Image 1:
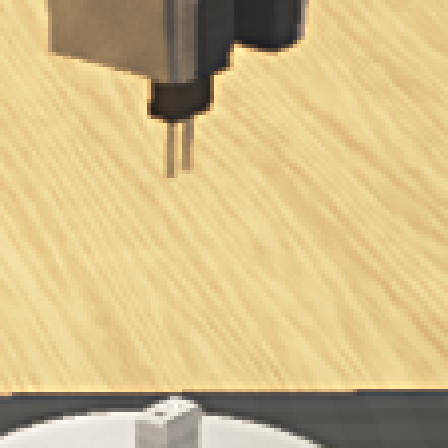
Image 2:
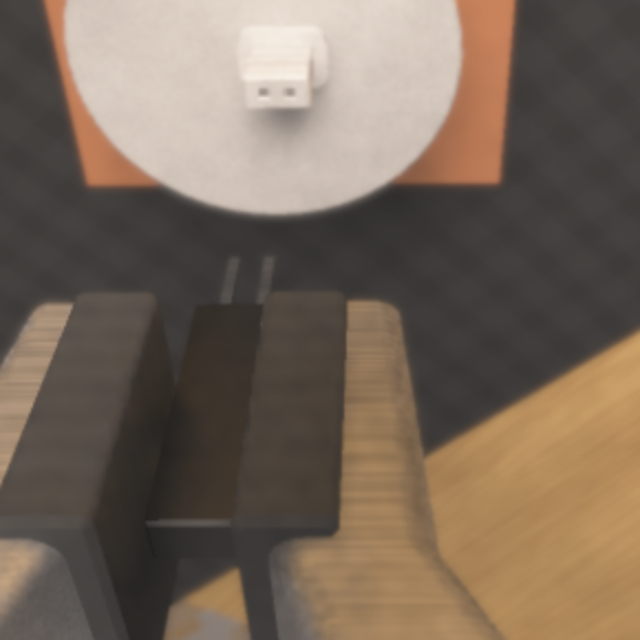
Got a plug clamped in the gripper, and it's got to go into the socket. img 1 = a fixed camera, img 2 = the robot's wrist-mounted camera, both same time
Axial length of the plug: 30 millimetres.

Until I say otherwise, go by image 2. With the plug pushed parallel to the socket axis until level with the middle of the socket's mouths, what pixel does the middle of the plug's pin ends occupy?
[281, 93]
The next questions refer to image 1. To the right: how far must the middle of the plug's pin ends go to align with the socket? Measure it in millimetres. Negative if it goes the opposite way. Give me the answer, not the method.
-0.4
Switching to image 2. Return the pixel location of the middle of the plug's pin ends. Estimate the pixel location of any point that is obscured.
[252, 260]
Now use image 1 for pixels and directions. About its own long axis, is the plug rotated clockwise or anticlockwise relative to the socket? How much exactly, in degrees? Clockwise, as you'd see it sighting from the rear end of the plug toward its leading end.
0°
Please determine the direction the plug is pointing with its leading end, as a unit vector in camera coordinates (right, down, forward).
[-0.04, 0.91, 0.42]
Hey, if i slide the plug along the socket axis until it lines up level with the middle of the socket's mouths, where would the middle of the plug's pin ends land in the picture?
[171, 408]
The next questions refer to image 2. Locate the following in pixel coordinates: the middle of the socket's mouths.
[276, 93]
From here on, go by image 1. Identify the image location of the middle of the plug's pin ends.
[178, 174]
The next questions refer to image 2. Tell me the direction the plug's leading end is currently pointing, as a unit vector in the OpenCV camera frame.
[0.00, -0.55, 0.84]
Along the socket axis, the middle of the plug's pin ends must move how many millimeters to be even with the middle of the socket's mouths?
32.9 mm
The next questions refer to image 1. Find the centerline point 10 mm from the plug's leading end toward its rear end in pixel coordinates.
[180, 101]
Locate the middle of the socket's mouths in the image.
[168, 410]
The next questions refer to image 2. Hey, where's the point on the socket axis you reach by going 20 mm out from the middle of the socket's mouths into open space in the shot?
[259, 184]
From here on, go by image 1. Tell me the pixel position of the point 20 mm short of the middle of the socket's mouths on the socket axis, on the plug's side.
[172, 269]
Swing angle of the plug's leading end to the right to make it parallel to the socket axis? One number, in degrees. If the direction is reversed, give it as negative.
0
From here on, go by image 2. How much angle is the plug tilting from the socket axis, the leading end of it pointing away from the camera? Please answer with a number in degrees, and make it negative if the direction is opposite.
0
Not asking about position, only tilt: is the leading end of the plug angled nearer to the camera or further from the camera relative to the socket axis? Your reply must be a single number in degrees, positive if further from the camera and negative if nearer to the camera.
0
